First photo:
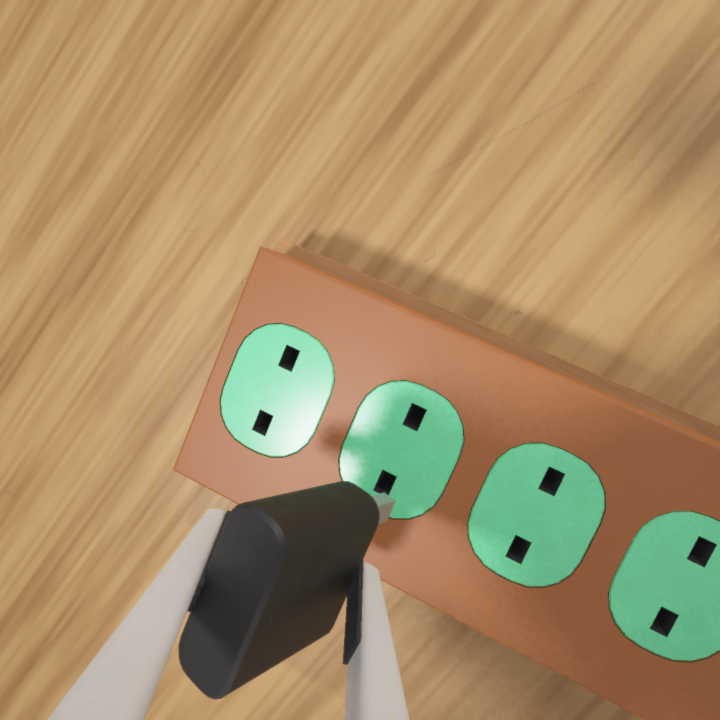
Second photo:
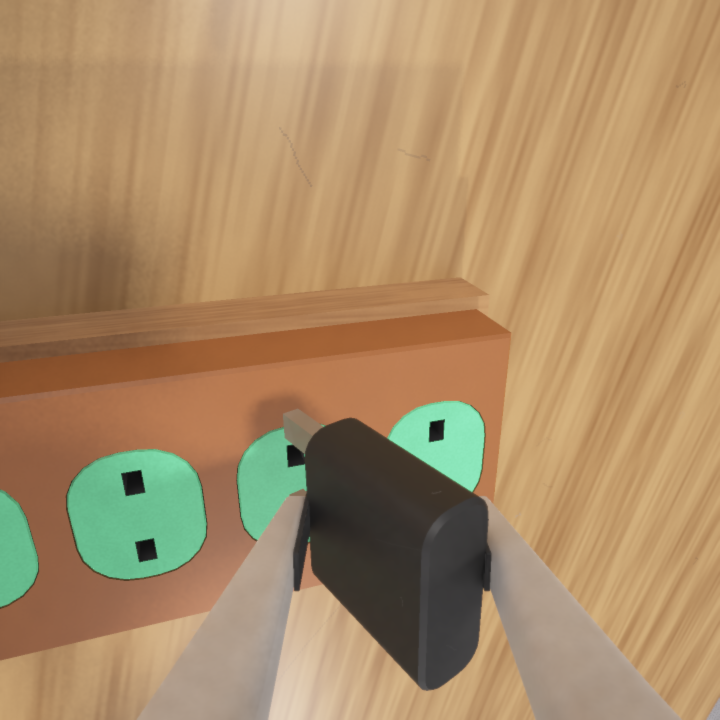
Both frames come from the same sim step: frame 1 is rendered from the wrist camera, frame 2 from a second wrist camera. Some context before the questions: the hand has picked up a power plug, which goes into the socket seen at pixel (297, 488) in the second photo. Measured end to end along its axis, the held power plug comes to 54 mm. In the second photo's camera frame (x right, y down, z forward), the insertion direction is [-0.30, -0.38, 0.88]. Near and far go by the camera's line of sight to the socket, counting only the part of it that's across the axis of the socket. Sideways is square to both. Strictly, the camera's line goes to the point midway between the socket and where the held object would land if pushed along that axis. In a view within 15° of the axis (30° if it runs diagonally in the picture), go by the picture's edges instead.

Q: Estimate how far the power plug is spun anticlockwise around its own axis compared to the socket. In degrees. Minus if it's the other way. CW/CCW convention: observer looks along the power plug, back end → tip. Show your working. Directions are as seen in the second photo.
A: Across its tip, its midline runs from (285, 465) to (300, 460)
Matched to the socket, that would run from (285, 465) to (300, 460)
So it's rolled about 0°
Final answer: 0

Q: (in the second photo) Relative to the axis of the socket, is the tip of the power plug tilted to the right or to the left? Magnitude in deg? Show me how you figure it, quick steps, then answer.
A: Tip at (293, 463)
50 mm back along its center line: (440, 587)
If it were straight, that would be at (351, 631)
The difference has a component of 100.7 px to the right
At about 5.94 px/mm, that's 100.7 / 5.94 = 17.0 mm
Its back end leans asin(17.0 / 50) = 20° that way, so its tip points to the left
Final answer: 20° left

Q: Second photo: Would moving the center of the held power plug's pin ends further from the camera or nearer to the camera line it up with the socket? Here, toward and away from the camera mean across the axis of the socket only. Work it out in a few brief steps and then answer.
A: The second photo: tip at (293, 463), socket at (297, 488)
The first photo: tip at (370, 542), socket at (399, 450)
Let g be the gap along the axis, d the offset away from the second photo's camera, and s the offset to the right in the second photo
s ≈ 0.9 mm
In the second photo it looks -5.9 mm out along the axis: 0.61 g + 0.79 d = -5.9
In the first photo it looks 24.3 mm out along the axis: 0.26 g - 0.88 d + 0.39 s = 24.3
Solving: g = 18.5 mm, d = -21.8 mm
Final answer: further
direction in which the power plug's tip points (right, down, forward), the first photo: [0.52, 0.07, 0.85]
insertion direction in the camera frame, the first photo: [0.21, -0.05, 0.98]
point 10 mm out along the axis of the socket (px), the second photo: (305, 510)
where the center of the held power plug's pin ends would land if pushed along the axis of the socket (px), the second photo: (279, 424)
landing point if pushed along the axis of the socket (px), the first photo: (382, 519)
